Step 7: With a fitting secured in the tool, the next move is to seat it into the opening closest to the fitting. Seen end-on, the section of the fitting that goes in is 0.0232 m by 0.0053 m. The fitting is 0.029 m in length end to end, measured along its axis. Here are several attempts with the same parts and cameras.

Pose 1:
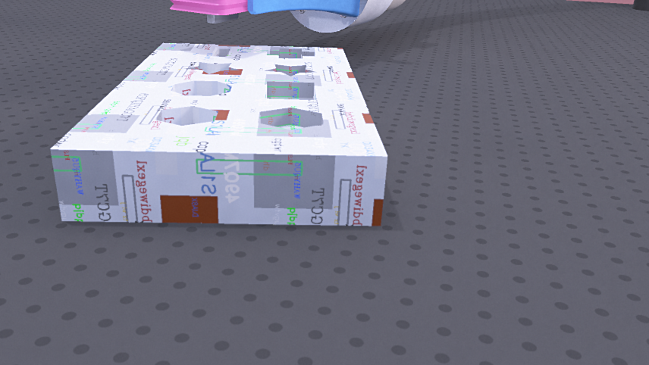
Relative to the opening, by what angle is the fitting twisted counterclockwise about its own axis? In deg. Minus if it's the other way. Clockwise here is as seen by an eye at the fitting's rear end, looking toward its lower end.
-30
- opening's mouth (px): (221, 51)
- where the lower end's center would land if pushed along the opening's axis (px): (223, 47)
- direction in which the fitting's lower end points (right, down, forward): [-0.04, 0.91, 0.42]

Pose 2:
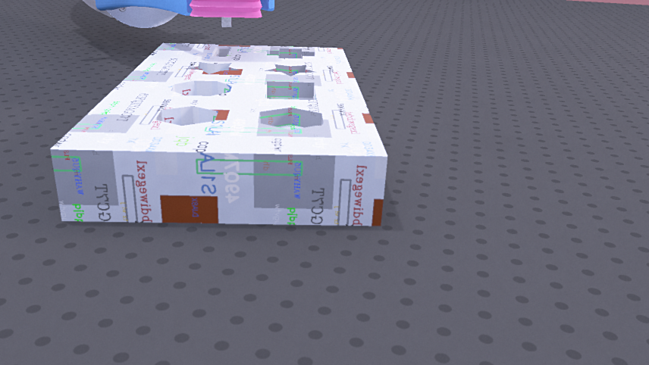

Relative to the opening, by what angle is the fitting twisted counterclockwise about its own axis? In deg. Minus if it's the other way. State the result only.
5
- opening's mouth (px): (221, 51)
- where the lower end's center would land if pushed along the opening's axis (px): (227, 51)
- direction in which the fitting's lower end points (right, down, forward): [-0.03, 0.91, 0.42]

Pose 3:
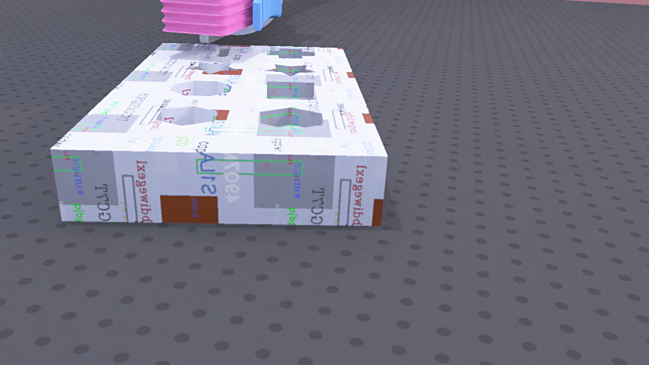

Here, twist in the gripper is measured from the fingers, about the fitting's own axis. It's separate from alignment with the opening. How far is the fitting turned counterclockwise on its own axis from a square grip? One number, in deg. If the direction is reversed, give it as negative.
-16

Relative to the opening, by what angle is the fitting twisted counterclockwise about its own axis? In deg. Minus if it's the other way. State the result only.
-16
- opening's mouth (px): (221, 51)
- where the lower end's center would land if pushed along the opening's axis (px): (213, 51)
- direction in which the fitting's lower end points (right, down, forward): [-0.03, 0.91, 0.42]

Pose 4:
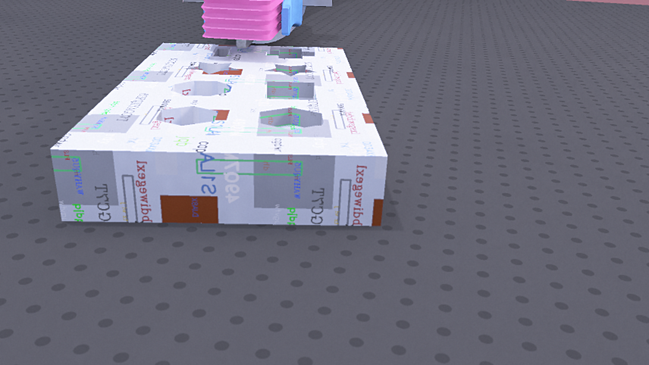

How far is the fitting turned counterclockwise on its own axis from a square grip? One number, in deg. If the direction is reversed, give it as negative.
-7

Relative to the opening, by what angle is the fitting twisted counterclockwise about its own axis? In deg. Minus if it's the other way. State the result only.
-7
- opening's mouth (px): (221, 51)
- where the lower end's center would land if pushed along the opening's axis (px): (245, 52)
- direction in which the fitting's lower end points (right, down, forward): [-0.03, 0.91, 0.42]

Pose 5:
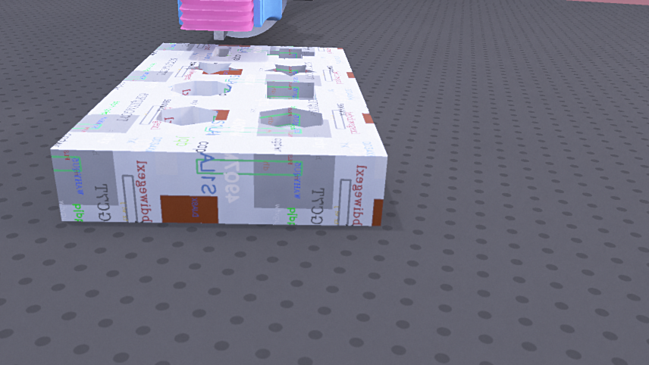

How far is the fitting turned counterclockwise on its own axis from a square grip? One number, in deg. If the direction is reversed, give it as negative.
0

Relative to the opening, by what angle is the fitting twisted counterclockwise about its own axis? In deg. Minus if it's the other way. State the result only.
0
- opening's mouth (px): (221, 51)
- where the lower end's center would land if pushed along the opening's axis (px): (221, 51)
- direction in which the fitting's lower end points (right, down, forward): [-0.03, 0.91, 0.42]

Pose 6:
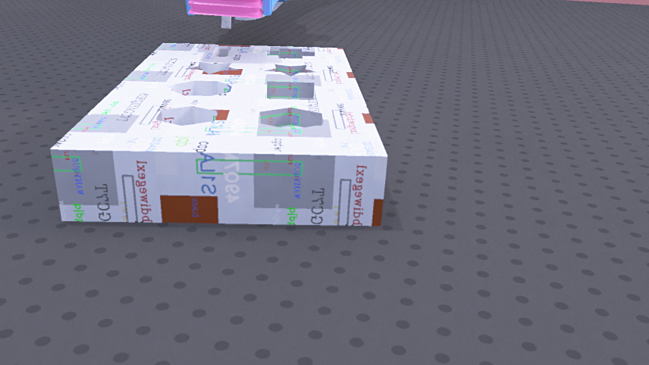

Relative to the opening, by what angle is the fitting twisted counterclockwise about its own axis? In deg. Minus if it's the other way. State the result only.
0
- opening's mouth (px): (221, 51)
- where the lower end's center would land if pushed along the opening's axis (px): (228, 53)
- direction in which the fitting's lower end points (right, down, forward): [-0.07, 0.93, 0.35]

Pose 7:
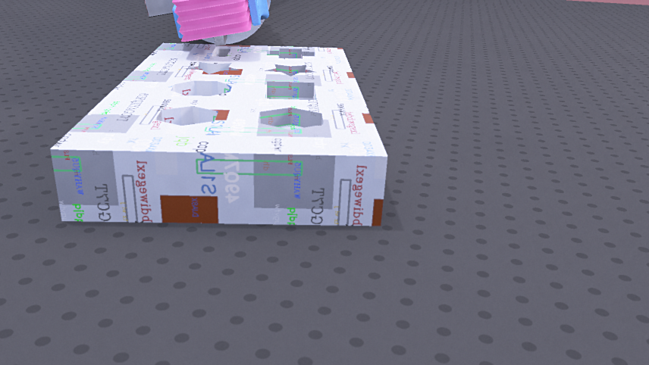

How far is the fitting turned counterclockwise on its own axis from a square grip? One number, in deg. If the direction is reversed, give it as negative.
-3

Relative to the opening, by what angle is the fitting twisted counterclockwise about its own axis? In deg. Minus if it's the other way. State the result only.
3
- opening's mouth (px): (221, 51)
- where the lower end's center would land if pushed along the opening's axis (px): (221, 51)
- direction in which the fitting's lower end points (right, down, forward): [0.15, 0.90, 0.42]

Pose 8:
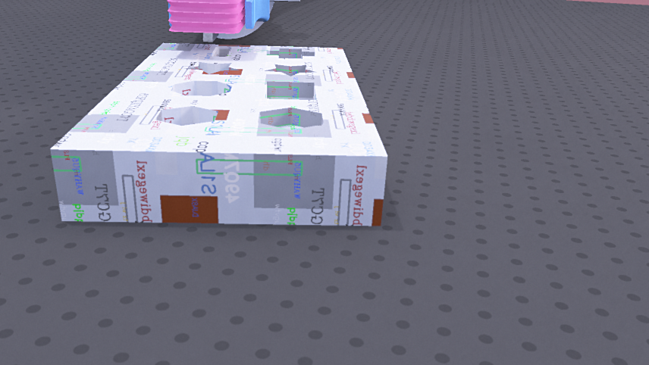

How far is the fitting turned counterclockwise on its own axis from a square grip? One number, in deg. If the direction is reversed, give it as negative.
-4

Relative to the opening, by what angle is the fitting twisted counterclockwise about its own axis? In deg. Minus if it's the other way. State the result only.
-2
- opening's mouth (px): (221, 51)
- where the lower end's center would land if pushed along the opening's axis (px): (211, 50)
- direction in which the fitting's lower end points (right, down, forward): [-0.03, 0.91, 0.42]
